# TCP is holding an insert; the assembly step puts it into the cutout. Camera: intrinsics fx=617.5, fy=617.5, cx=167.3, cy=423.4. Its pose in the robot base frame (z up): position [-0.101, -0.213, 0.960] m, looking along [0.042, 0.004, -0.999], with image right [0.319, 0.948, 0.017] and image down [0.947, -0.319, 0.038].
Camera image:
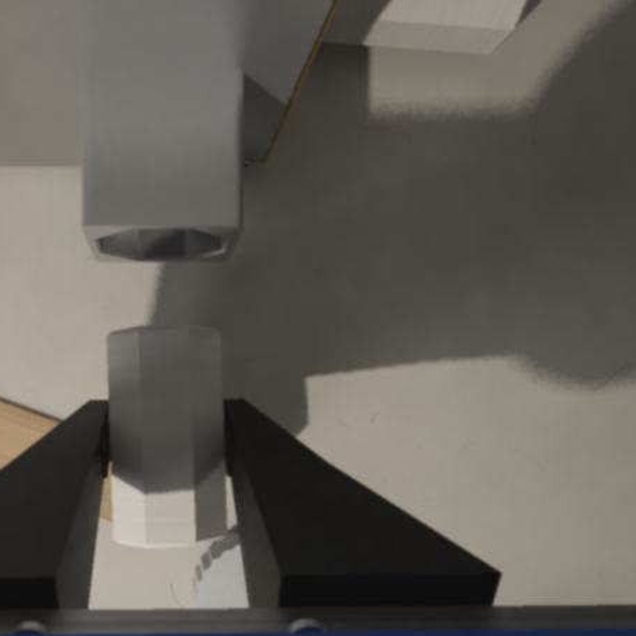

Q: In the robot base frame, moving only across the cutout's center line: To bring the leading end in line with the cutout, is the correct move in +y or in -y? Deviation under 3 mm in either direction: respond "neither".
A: neither
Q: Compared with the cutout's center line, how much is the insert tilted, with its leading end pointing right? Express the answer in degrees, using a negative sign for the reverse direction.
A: -2
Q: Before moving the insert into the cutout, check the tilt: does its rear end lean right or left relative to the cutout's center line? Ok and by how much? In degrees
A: 2° right
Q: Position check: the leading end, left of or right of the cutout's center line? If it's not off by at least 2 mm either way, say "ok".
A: ok
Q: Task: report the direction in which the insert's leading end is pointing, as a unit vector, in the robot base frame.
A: [-0.96, 0.29, -0.04]
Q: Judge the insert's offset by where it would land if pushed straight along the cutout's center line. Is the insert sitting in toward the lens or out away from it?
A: out
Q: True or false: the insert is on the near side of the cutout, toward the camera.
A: False
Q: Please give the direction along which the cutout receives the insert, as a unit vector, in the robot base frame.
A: [-0.95, 0.32, 0.00]
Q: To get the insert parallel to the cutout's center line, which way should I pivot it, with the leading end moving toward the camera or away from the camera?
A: Toward
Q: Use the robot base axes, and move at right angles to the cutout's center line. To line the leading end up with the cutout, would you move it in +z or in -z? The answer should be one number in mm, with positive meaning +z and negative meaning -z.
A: 10
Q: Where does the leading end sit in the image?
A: (163, 332)
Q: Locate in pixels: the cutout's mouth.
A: (162, 246)
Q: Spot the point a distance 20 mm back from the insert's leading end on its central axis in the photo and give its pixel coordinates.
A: (166, 416)
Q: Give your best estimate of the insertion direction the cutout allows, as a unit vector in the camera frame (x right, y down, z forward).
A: [0.00, -1.00, -0.04]
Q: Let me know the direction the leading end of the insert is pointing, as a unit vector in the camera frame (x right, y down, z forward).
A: [-0.04, -1.00, 0.00]
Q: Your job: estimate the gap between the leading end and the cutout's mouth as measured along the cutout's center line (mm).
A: 18
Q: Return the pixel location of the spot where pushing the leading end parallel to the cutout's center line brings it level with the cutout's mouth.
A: (163, 257)
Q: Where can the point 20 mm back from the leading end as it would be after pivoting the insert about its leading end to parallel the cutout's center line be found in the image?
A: (163, 416)
